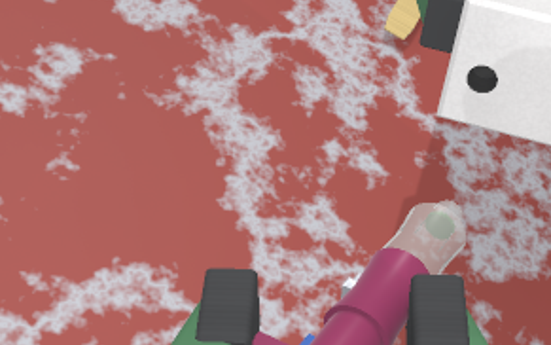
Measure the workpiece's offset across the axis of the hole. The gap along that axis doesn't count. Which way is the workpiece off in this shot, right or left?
It's off to the right.
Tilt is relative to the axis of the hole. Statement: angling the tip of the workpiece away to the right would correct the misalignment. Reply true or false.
false
